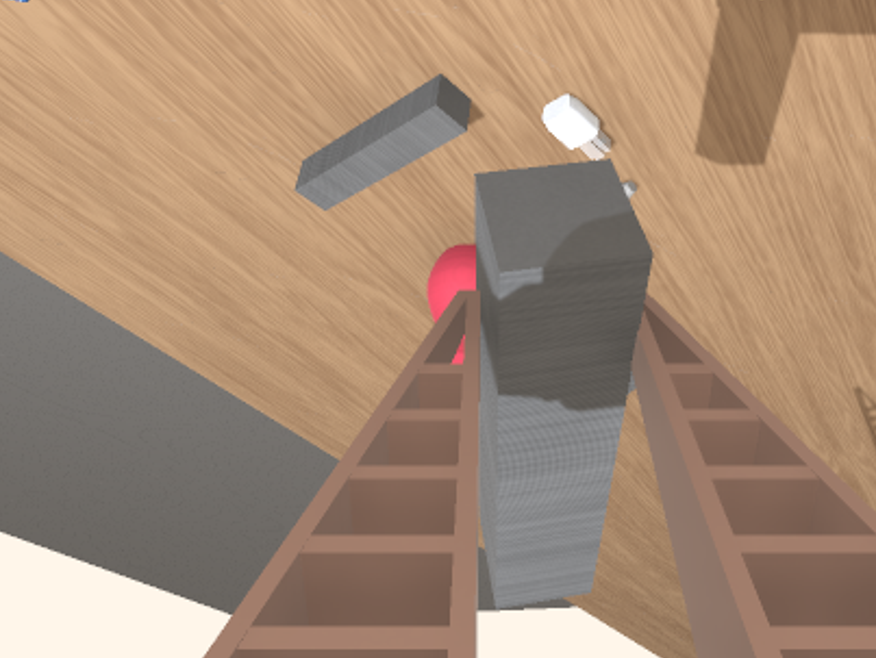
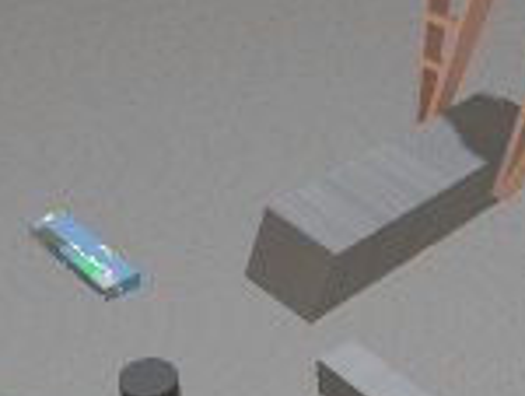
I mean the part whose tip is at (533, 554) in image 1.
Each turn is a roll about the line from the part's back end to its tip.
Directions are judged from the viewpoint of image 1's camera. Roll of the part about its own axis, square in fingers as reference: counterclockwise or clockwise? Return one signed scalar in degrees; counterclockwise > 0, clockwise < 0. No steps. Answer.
10
